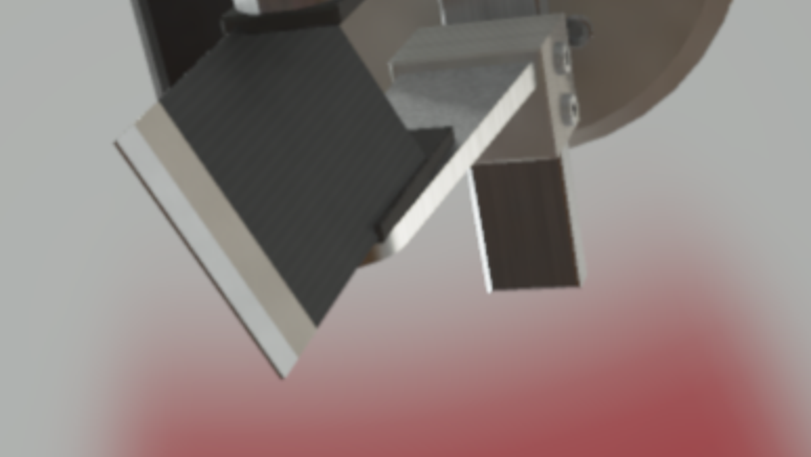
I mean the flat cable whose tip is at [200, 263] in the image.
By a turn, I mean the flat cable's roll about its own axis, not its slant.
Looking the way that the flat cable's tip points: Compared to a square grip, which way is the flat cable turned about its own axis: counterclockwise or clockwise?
Clockwise

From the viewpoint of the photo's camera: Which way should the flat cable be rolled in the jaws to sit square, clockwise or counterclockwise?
Clockwise

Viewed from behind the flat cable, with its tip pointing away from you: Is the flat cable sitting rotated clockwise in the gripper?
Yes

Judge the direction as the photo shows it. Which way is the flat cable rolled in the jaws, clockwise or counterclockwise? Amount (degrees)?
Counterclockwise, 23.3°
